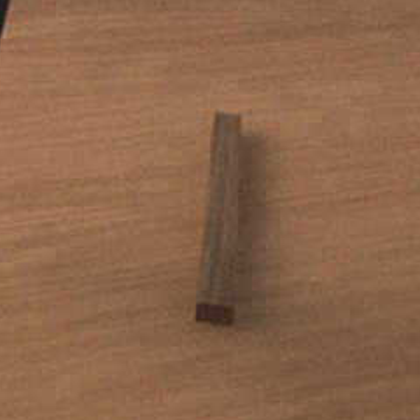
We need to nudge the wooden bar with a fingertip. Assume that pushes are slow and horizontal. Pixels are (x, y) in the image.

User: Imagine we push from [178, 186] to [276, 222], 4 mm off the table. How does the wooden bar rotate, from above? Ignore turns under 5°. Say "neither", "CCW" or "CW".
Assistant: CW
